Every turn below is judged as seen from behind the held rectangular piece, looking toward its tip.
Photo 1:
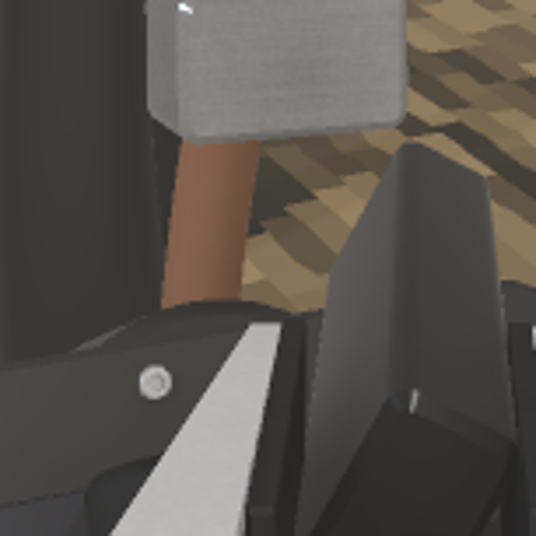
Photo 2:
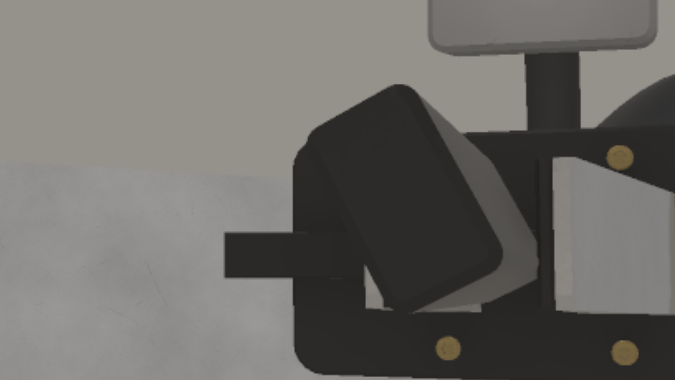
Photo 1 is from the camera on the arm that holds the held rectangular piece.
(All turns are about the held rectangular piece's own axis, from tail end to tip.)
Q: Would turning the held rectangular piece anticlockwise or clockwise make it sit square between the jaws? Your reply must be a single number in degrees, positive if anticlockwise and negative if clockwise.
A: 27
